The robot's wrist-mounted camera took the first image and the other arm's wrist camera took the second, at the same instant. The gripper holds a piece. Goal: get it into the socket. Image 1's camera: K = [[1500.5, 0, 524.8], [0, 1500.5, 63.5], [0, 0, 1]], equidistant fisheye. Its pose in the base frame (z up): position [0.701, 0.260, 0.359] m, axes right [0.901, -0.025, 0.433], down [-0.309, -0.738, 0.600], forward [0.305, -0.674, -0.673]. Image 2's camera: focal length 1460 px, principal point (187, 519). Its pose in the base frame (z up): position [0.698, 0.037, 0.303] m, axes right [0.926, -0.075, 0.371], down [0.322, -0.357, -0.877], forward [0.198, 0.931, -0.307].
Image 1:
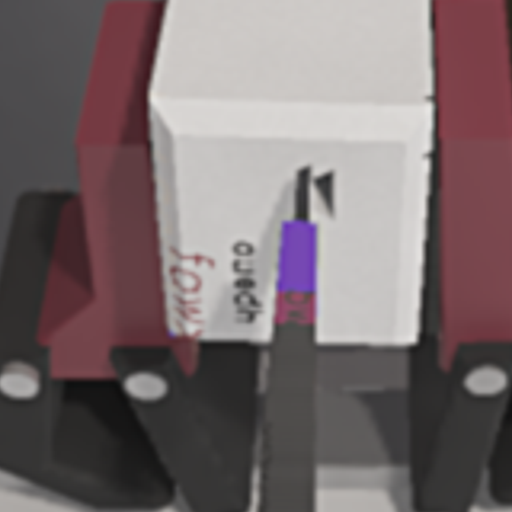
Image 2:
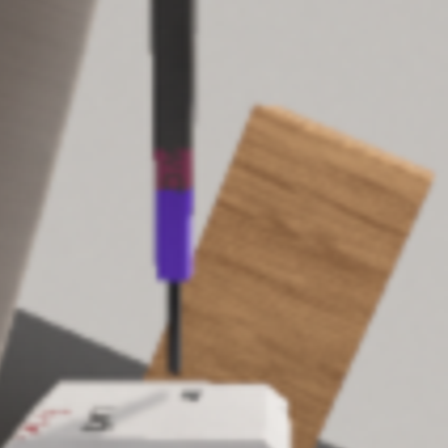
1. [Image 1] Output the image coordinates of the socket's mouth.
(323, 194)
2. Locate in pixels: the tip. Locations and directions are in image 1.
(303, 184)
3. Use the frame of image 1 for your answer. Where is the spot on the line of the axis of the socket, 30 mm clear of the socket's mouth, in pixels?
(314, 471)
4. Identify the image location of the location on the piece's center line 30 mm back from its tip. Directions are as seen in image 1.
(290, 467)
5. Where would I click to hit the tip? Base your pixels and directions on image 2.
(174, 371)
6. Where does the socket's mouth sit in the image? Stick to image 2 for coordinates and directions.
(190, 395)
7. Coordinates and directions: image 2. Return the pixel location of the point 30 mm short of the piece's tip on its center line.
(174, 32)
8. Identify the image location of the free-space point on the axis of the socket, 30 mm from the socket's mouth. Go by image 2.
(191, 51)
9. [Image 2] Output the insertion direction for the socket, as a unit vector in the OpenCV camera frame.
[0.00, 0.96, 0.27]
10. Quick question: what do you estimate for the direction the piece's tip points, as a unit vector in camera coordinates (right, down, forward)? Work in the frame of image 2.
[0.00, 0.96, 0.27]
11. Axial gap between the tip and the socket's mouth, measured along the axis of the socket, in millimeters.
1.7 mm
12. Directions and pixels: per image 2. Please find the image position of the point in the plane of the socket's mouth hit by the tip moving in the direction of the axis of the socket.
(174, 389)
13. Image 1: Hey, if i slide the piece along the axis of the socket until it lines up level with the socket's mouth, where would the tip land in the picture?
(304, 170)
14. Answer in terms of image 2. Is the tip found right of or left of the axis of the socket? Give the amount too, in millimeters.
Left, 1.5 mm
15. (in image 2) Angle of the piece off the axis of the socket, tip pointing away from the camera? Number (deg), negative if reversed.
0
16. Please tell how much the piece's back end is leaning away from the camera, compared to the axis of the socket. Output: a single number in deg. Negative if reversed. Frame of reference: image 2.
0
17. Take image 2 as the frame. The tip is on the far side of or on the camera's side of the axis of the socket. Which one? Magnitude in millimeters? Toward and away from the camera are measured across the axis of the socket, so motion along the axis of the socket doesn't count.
Far side, 2.7 mm
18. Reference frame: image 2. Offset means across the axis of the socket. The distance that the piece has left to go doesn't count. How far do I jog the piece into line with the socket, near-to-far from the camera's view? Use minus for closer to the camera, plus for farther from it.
-2.7 mm
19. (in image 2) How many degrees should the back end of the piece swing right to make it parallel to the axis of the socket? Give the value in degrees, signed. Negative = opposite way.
0
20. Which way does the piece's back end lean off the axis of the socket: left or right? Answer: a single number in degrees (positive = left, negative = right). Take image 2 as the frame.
0
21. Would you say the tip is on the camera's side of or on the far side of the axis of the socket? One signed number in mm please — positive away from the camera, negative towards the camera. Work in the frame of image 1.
-2.6
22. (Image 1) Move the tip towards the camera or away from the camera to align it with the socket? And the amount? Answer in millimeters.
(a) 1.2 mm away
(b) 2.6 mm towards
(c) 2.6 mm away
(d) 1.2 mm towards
c
